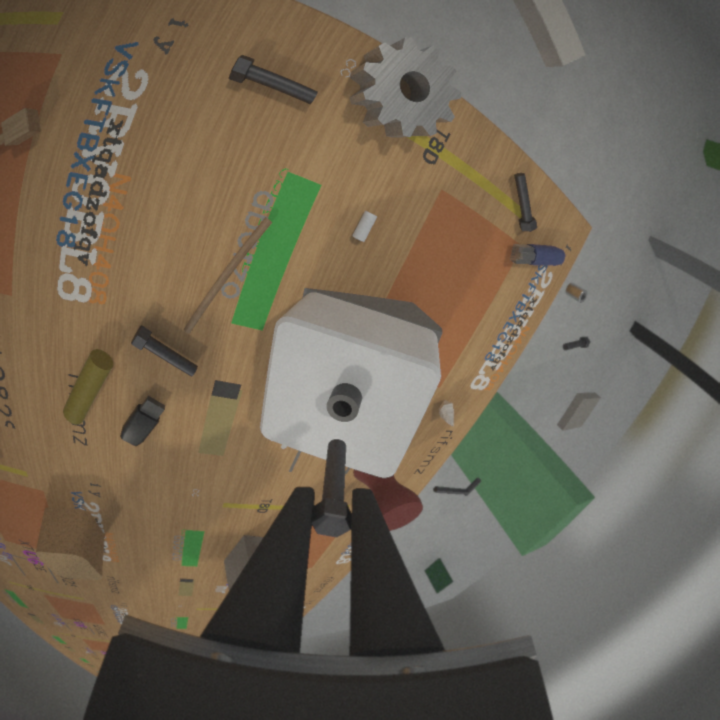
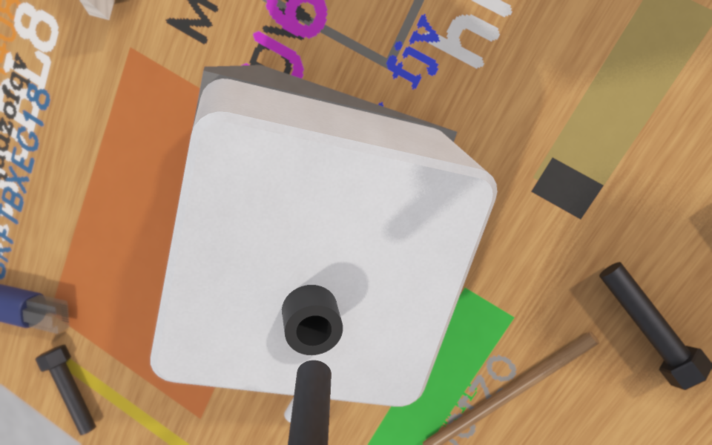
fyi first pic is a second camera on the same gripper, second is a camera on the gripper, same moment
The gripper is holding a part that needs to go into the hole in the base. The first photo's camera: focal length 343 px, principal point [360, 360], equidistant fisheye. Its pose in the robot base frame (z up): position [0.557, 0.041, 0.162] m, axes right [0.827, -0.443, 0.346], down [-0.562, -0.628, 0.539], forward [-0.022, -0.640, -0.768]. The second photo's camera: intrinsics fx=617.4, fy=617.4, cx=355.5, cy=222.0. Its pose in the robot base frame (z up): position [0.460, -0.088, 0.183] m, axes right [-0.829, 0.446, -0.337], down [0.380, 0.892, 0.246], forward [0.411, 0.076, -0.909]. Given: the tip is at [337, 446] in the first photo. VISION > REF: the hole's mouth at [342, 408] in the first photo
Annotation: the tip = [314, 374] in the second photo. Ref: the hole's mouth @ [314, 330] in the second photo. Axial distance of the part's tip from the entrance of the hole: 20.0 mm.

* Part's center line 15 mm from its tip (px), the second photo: [309, 428]
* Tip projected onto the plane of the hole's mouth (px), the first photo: [347, 415]
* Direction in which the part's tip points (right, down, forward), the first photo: [0.00, -0.42, 0.91]
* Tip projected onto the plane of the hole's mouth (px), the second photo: [304, 320]
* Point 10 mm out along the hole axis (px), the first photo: [336, 423]
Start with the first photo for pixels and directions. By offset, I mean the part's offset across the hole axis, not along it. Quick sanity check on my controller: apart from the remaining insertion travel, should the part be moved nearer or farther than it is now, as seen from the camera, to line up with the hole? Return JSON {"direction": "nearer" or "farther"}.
{"direction": "nearer"}
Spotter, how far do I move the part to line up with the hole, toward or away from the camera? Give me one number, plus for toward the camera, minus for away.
+2.3 mm
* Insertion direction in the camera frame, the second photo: [-0.17, -0.39, 0.90]
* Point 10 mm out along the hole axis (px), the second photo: [319, 356]
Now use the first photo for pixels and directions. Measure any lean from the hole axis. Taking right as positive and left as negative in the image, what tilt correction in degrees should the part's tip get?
9°
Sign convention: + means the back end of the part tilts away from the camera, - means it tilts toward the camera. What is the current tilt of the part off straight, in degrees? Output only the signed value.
-4
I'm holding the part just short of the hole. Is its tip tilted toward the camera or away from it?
Away from the camera.
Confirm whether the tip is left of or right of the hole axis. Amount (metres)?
Right, 0.0030 m
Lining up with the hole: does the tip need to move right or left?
Left
